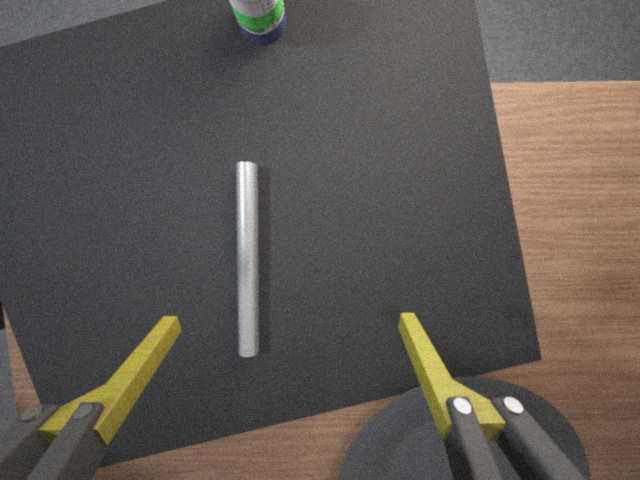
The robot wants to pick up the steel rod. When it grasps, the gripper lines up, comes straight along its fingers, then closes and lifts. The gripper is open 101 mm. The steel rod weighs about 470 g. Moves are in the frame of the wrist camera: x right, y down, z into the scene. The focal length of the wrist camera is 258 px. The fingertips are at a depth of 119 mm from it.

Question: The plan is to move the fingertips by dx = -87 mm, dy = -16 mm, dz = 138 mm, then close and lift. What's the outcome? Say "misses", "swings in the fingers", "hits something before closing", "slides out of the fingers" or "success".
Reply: success

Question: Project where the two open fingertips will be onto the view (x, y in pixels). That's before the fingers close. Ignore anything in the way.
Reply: (167, 262) and (269, 261)

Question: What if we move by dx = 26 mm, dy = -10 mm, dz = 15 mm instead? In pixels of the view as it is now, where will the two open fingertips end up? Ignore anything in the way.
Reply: (245, 295) and (440, 292)

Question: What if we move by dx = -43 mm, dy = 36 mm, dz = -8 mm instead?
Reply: (67, 413) and (303, 409)

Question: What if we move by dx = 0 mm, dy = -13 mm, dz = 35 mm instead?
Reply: (211, 282) and (381, 280)

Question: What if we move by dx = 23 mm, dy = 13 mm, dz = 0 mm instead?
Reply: (229, 353) and (449, 350)

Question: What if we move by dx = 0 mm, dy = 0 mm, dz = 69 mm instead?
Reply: (231, 292) and (370, 291)

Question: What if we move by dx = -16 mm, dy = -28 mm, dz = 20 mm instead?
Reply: (170, 259) and (358, 257)

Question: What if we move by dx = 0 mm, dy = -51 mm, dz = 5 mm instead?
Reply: (184, 214) and (396, 211)
